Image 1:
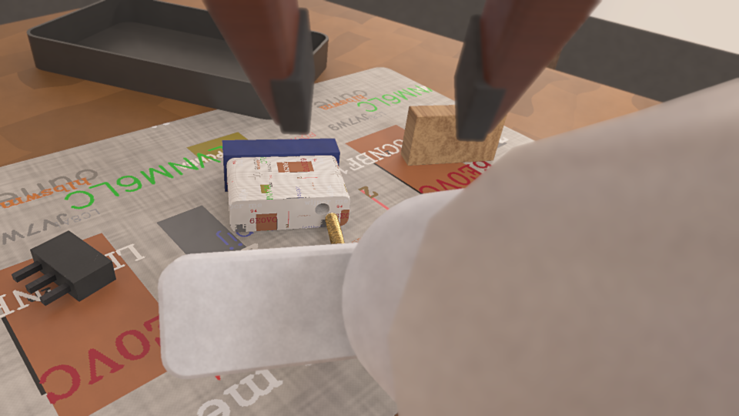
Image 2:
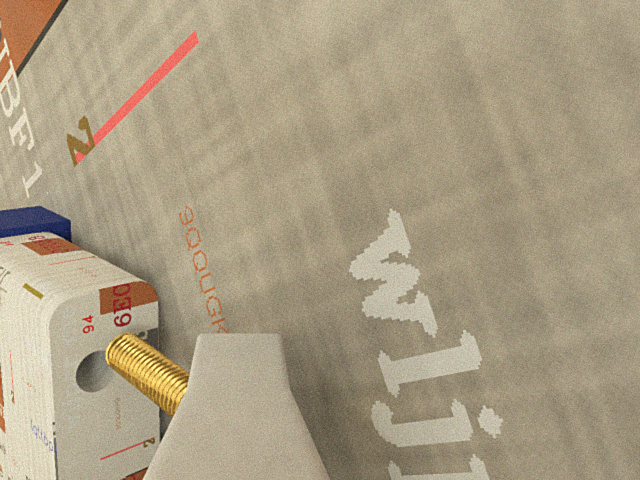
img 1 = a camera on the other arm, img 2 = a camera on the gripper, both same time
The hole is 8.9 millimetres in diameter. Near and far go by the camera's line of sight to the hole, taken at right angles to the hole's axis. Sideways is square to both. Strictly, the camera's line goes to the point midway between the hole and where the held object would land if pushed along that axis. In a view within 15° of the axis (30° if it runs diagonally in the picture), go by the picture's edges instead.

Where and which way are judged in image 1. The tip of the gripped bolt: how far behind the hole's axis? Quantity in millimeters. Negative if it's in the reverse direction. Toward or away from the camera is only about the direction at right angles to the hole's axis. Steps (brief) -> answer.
Image 1: tip at (331, 217), hole at (322, 209)
Image 2: tip at (123, 350), hole at (96, 371)
Let g be the gap along the axis, d the offset away from image 1's camera, and s the offset to the right in image 1
s ≈ 3.8 mm
In image 1 it looks 6.4 mm out along the axis: 0.63 g + 0.78 d - 0.01 s = 6.4
In image 2 it looks -6.1 mm across the axis (down is positive): -0.91 d - 0.41 s = -6.1
Solving: g = 4.0 mm, d = 5.0 mm
Final answer: 5.0
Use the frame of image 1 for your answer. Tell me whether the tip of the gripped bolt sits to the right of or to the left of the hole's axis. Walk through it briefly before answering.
Tip at (331, 217), hole at (322, 209)
Gap along the axis ≈ 4.1 mm
Pushed straight in, it lands at (330, 213)
Its miss has a component of 6.2 px to the right
Scale that way ≈ 1.66 px/mm
Offset = 6.2 / 1.66 = 3.7 mm
Final answer: right
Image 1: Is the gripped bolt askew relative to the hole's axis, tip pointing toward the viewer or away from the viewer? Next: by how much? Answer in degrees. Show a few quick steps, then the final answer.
If it were straight, the gripped bolt would be seen about 40° from end-on
It's seen about 39° from end-on
Its tail end leans 40 - 39 = 1° toward the viewer, so its tip points away from the viewer
Final answer: 1° away
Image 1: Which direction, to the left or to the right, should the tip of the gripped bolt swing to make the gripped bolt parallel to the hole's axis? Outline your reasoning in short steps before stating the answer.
Tip at (331, 217)
20 mm back along its center line: (336, 238)
If it were straight, that would be at (337, 239)
The difference has a component of 1.0 px to the left
At about 1.75 px/mm, that's 1.0 / 1.75 = 0.6 mm
Its tail end leans asin(0.6 / 20) = 2° that way, so its tip points to the right
Final answer: left
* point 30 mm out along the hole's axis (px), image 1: (331, 241)
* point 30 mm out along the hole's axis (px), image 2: (179, 434)
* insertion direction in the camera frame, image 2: [-0.69, -0.23, 0.68]
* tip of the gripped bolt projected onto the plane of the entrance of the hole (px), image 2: (113, 343)
